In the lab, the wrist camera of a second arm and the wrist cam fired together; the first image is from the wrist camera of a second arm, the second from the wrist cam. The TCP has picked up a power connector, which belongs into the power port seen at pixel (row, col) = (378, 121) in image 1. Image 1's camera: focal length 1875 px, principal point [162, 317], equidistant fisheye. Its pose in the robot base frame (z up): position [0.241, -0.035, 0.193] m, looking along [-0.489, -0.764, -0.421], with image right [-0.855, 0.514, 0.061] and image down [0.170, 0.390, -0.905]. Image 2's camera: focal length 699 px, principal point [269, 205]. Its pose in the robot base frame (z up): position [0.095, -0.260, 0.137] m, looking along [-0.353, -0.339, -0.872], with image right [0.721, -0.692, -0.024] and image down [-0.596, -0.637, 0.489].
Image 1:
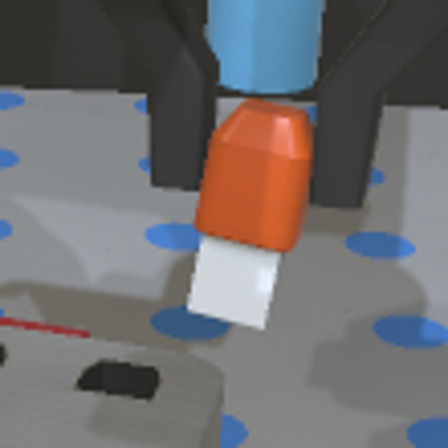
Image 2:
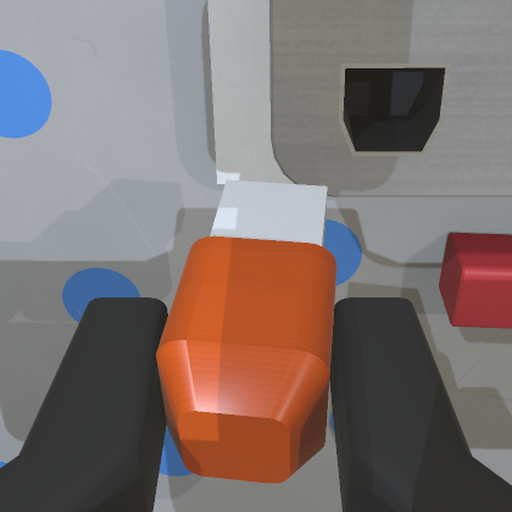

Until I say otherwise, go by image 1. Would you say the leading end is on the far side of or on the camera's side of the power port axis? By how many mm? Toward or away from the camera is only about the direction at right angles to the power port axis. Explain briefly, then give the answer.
Image 1: leading end at [231, 311], power port at [121, 378]
Image 2: leading end at [276, 218], power port at [391, 111]
Let g be the gap along the axis, d the offset away from image 1's camera, and s the offset to the right in image 1
s ≈ 19.6 mm
In image 1 it looks 13.9 mm out along the axis: 0.89 g + 0.45 d - 0.01 s = 13.9
In image 2 it looks 9.3 mm out along the axis: 0.39 g + 0.9 d - 0.19 s = 9.3
Solving: g = 10.9 mm, d = 9.7 mm
Answer: far side, 9.7 mm

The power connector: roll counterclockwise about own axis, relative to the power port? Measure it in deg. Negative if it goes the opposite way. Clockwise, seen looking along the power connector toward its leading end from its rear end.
-1

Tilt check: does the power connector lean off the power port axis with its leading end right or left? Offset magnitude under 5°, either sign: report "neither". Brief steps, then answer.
Leading end at [231, 311]
30 mm back along its center line: [263, 158]
If it were straight, that would be at [243, 161]
The difference has a component of 20.4 px right
At about 5.47 px/mm, that's 20.4 / 5.47 = 3.7 mm
Its rear end leans asin(3.7 / 30) = 7° that way, so its leading end points left
Answer: left

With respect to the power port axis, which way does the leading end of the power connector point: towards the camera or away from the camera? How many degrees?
towards, 7°

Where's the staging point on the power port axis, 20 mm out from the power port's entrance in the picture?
[126, 280]

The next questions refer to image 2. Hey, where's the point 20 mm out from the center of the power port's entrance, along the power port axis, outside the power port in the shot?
[411, 168]

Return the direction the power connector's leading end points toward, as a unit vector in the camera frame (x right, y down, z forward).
[0.12, -0.61, 0.79]

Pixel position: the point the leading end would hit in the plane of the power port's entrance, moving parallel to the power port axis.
[277, 184]

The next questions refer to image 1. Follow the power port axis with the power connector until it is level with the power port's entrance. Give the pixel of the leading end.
[226, 363]

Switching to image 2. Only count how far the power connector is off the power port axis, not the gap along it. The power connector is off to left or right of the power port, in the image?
Left

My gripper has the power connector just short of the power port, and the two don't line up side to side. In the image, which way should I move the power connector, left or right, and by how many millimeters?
Right, 19.4 mm
